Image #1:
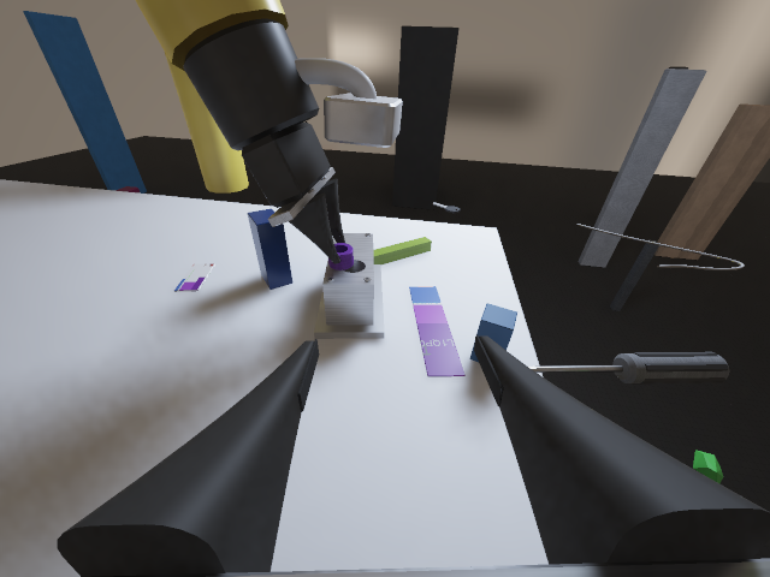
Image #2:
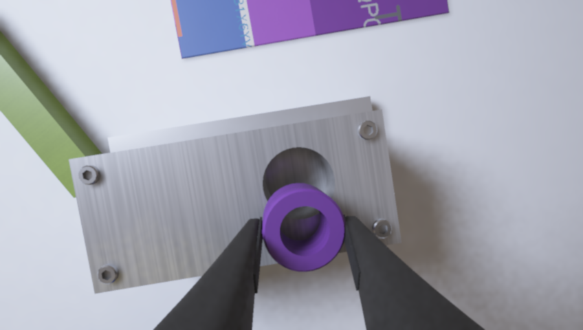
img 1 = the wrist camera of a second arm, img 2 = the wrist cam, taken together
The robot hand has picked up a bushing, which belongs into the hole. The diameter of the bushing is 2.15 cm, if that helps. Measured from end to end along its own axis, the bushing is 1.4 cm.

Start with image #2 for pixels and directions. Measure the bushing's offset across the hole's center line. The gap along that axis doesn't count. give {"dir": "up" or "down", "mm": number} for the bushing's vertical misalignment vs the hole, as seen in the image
{"dir": "down", "mm": 10}

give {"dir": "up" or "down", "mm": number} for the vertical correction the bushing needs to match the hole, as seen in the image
{"dir": "up", "mm": 10}

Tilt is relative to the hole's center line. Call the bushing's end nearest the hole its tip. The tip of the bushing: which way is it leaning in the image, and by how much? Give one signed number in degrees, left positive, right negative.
3°

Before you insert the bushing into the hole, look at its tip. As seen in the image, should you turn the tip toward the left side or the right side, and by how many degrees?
The right side, 3 degrees

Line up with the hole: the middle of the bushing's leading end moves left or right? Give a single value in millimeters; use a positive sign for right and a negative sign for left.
0

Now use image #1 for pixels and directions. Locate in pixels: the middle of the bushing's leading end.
(341, 263)

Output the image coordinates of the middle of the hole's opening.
(353, 266)

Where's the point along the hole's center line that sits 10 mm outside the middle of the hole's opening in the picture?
(352, 255)

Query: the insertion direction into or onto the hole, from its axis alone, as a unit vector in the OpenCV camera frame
[-0.04, 0.82, 0.58]

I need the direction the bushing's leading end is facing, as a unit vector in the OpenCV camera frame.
[-0.03, 0.79, 0.62]

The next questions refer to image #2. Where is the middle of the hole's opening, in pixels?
(298, 183)

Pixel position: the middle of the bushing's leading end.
(299, 219)

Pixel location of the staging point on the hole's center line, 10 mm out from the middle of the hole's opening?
(300, 187)

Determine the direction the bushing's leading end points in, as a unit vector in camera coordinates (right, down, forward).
[-0.07, -0.05, 1.00]

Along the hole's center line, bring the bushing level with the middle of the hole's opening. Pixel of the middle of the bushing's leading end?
(298, 217)

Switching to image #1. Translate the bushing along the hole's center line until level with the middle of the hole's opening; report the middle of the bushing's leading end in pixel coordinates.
(341, 264)
